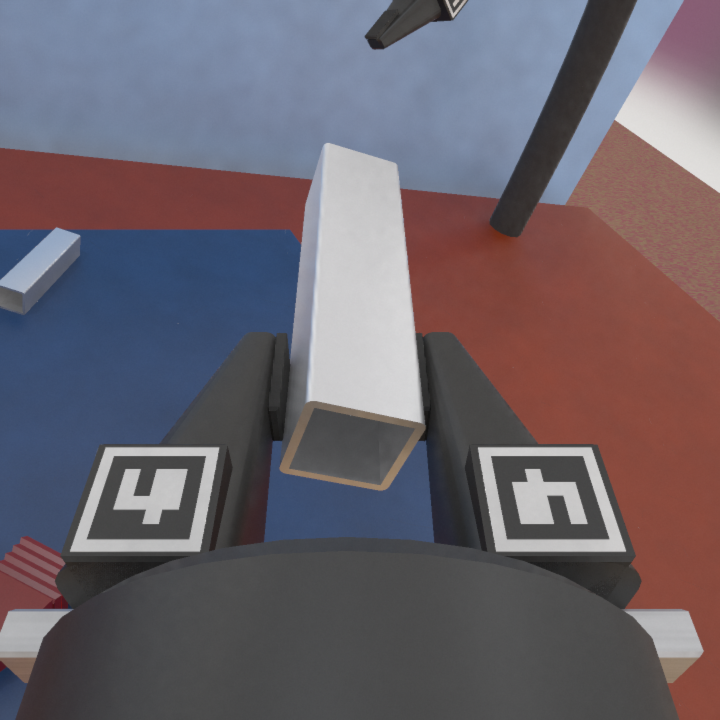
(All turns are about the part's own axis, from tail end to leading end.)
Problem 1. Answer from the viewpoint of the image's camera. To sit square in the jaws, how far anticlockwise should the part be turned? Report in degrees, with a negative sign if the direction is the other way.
18
